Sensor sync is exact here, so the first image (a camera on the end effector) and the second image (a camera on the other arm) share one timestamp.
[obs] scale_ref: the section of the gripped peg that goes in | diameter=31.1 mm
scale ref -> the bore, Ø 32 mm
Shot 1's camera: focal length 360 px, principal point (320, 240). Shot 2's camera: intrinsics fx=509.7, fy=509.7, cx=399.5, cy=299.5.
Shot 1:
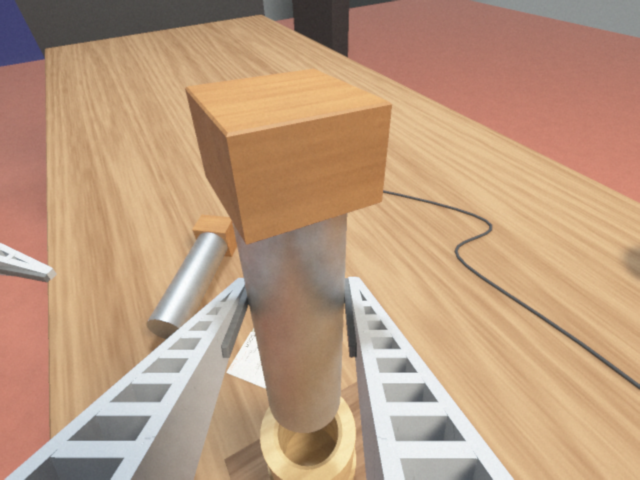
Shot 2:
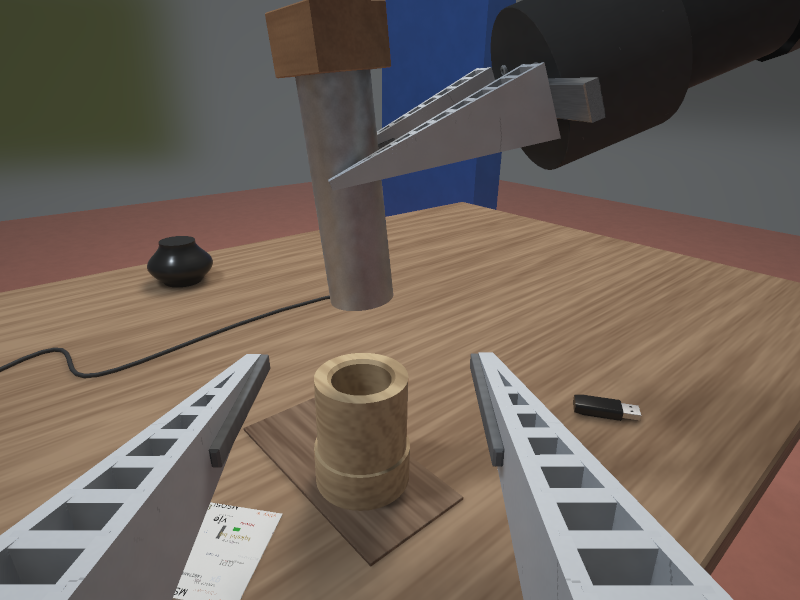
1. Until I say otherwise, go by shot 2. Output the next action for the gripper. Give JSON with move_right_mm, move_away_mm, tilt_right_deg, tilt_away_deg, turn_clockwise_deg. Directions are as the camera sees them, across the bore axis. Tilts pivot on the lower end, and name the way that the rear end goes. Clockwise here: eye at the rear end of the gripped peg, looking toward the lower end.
{"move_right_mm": -0.9, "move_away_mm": -1.1, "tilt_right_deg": 6, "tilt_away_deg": 0, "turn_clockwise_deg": 0}

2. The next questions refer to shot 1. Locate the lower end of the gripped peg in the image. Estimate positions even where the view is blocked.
(304, 395)

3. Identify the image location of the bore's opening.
(307, 430)

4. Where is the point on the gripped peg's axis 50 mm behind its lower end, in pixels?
(298, 320)

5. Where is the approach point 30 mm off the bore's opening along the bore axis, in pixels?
(304, 407)

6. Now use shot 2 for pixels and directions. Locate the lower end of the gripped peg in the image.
(362, 297)

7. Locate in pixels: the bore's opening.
(361, 376)

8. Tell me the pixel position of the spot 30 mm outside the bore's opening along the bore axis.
(360, 324)

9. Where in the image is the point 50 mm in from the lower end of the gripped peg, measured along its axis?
(349, 197)

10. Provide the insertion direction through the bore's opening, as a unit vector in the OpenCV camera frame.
[-0.02, 0.92, 0.40]

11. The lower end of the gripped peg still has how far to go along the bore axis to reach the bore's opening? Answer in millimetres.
44.5 mm

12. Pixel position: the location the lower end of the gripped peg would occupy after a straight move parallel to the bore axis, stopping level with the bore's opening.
(363, 374)

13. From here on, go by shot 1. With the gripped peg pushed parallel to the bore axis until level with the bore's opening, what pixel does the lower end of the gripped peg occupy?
(309, 432)

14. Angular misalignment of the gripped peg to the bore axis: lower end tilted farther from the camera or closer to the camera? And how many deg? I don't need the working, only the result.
Closer, 6°

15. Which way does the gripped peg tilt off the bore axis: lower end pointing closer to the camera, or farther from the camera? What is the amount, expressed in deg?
Closer, 6°

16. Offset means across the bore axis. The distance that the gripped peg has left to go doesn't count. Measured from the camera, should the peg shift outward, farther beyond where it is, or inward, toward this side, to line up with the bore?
Outward

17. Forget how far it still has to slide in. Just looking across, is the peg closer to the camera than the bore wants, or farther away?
closer
